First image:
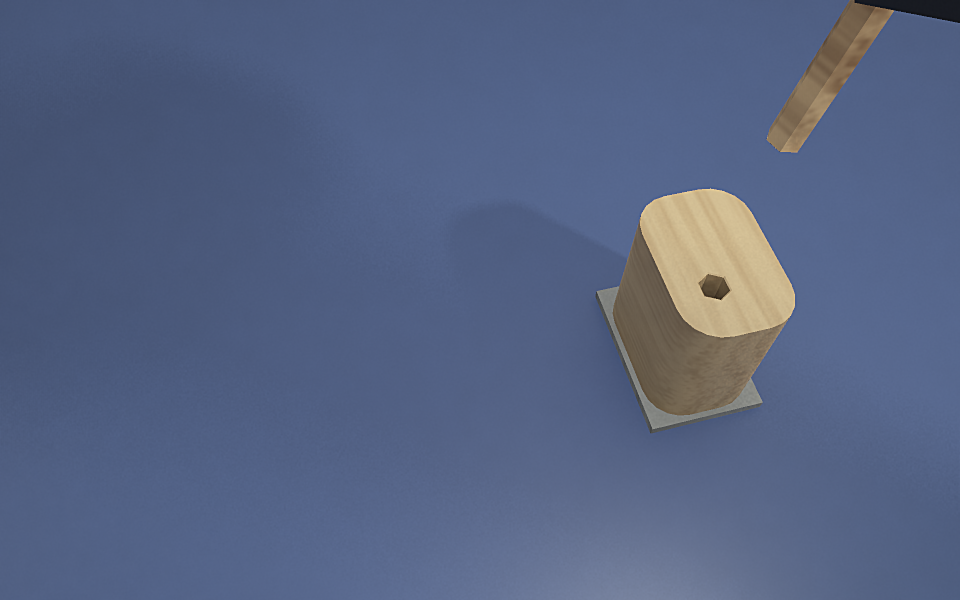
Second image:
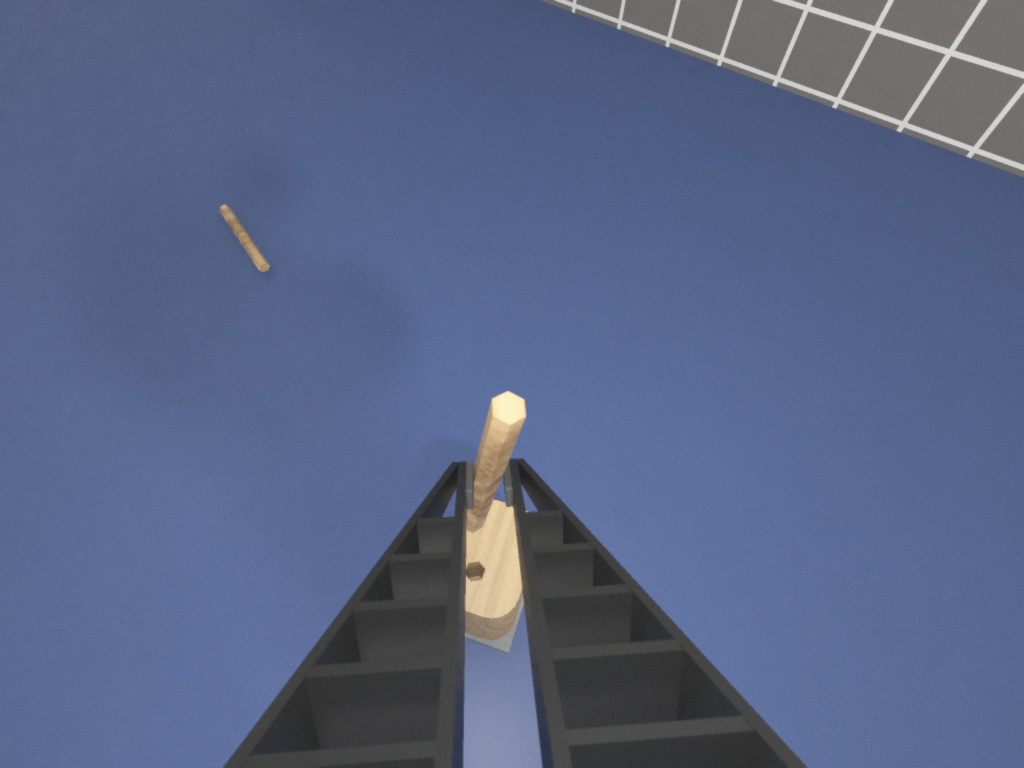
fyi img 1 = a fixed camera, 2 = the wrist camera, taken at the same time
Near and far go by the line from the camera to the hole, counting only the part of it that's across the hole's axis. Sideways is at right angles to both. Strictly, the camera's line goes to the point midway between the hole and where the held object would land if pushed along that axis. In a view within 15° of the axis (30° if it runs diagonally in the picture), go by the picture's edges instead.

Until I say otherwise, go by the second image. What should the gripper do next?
Swing the gripped part's top 6.6° left and 4.2° to the far side, pivoting on its leading end. Turn it 22.3° clockwise, as seen from its top. Then push it straight in.
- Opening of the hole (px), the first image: (714, 286)
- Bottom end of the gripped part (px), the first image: (782, 141)
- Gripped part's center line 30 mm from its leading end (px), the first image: (864, 16)
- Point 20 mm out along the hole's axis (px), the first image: (737, 237)
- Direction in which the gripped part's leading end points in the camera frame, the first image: [-0.16, 0.55, 0.82]
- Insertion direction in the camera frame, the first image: [-0.03, 0.54, 0.84]
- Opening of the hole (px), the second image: (474, 570)
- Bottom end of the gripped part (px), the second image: (471, 521)
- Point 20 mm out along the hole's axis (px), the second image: (473, 554)
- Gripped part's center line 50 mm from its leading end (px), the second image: (493, 455)
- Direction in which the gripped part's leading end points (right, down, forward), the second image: [-0.16, 0.51, 0.85]
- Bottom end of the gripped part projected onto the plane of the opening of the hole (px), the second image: (475, 570)
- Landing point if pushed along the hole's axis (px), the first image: (714, 285)
